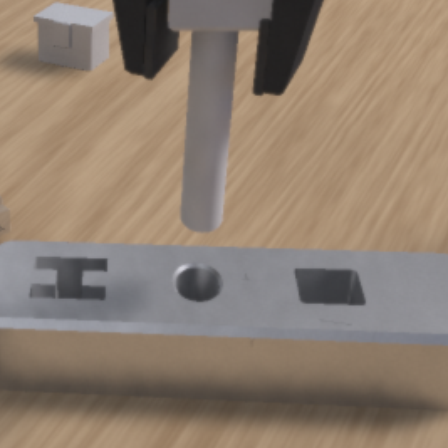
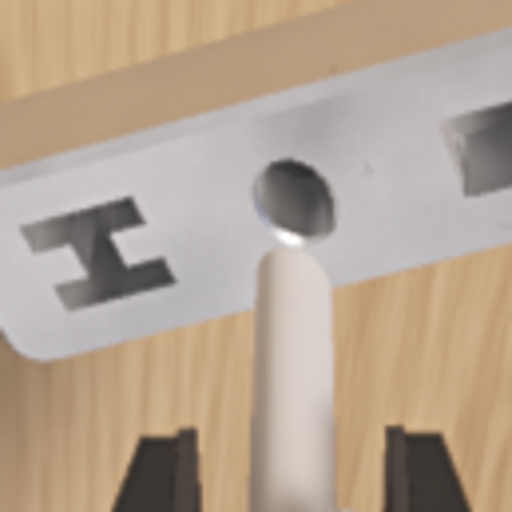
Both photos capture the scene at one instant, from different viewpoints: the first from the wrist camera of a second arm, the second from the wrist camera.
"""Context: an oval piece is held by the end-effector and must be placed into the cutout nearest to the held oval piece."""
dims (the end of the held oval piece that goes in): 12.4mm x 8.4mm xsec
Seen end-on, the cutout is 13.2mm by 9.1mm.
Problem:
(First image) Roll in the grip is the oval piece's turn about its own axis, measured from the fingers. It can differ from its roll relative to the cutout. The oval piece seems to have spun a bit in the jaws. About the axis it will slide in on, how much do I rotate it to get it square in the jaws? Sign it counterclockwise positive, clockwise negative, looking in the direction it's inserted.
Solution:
-18.4°
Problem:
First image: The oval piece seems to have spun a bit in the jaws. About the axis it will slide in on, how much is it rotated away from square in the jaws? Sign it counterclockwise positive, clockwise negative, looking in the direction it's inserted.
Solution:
18.4°
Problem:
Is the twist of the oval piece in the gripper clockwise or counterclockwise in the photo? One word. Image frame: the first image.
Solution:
counterclockwise
